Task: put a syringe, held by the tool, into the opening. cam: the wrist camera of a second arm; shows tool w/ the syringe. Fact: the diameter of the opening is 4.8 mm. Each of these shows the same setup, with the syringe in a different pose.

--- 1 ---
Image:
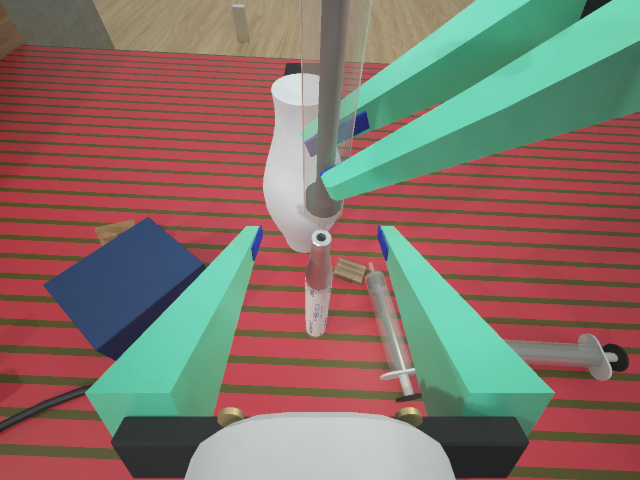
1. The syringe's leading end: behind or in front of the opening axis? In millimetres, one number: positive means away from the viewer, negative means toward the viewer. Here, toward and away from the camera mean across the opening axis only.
0.0

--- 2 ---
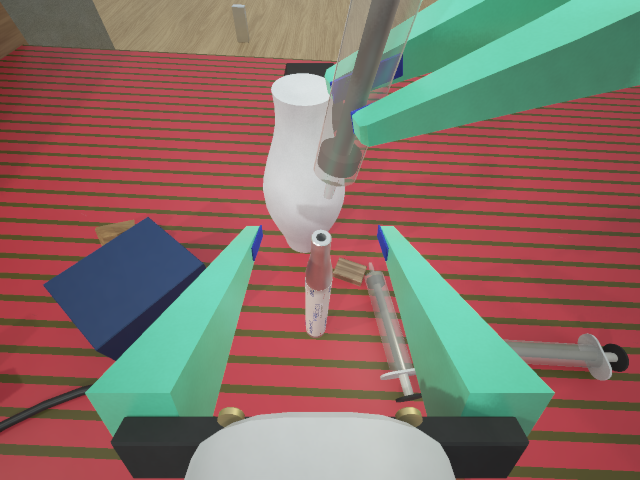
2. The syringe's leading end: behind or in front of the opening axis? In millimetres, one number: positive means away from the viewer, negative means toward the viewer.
0.7

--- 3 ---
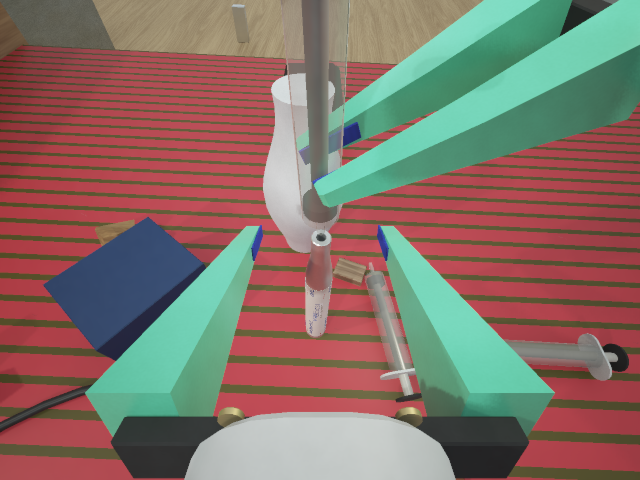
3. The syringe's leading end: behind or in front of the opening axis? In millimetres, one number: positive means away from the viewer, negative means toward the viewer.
1.5

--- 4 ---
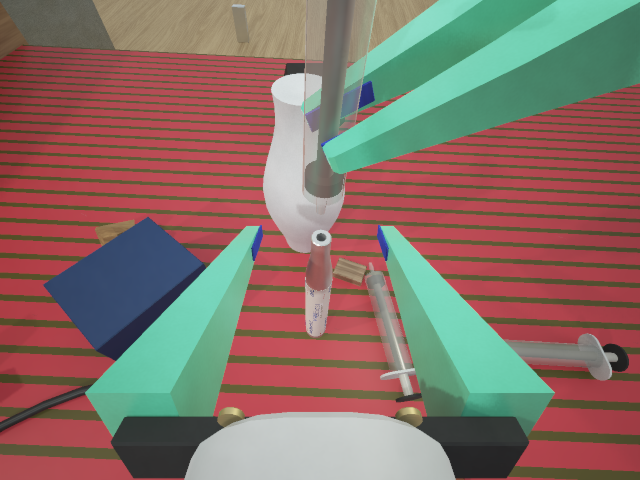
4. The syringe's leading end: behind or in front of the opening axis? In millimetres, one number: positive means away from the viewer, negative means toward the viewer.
1.0

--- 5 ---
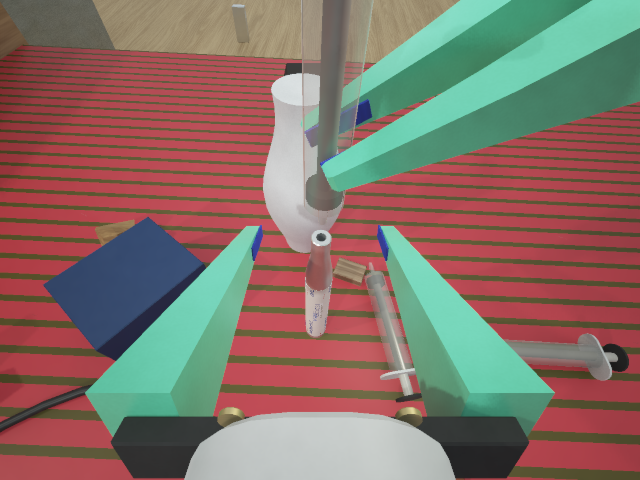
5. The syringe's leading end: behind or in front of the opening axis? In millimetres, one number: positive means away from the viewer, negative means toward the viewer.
-0.1

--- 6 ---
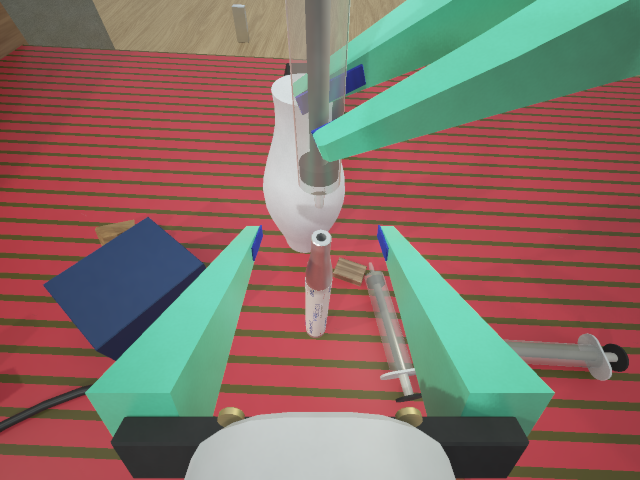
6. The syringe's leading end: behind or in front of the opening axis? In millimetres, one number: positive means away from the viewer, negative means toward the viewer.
1.5

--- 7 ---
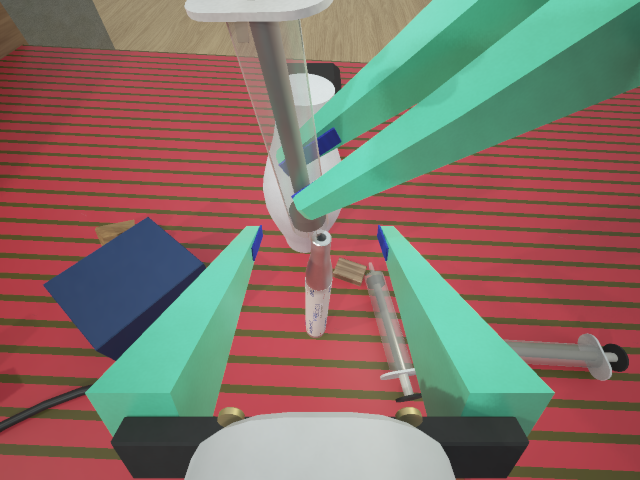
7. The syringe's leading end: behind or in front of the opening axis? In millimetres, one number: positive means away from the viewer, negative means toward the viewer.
-1.2

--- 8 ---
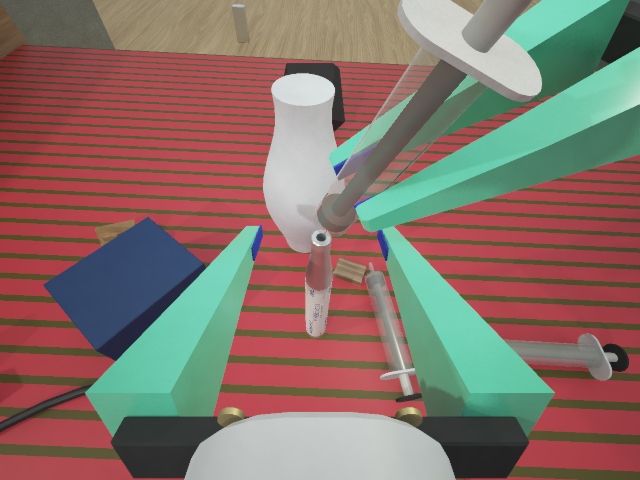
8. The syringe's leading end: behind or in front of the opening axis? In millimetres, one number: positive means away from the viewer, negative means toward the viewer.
1.1
